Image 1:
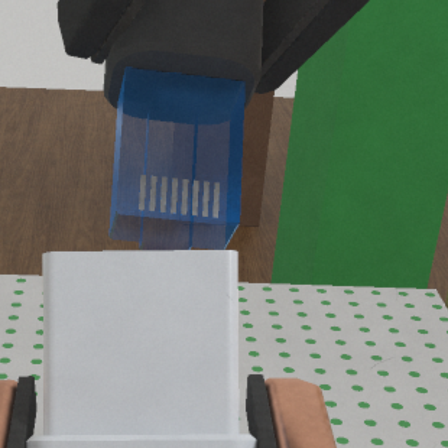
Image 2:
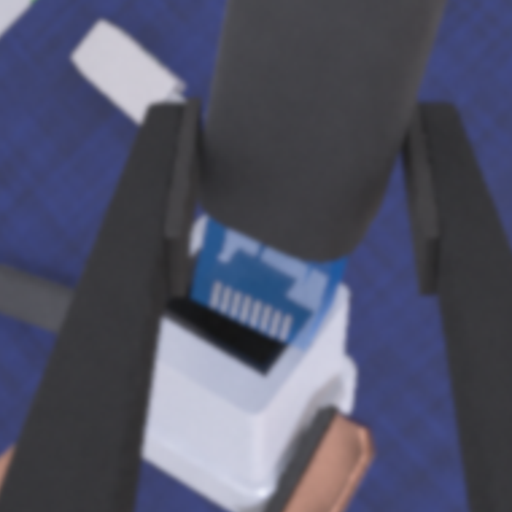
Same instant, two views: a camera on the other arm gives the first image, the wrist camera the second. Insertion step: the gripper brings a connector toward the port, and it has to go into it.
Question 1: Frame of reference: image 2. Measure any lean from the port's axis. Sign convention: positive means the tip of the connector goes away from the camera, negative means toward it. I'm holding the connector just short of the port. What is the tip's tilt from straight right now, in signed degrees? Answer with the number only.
-7

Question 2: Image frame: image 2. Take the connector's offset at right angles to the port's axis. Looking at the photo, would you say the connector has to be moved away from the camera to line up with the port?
Yes

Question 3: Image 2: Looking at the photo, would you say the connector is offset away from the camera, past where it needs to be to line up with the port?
No

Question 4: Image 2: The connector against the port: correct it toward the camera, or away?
away

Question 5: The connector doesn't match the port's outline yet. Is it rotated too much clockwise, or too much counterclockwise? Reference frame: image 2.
It's rotated too much counterclockwise.

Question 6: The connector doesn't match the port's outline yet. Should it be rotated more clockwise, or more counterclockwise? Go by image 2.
It should be rotated more clockwise.

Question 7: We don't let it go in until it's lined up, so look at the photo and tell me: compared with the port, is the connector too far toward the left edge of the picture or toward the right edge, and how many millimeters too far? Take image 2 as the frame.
Toward the right edge, 3.0 mm

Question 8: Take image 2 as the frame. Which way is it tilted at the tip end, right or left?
left

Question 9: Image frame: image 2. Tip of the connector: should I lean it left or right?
Right.

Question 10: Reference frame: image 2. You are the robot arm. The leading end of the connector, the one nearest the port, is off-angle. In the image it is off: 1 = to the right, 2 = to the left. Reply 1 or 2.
2
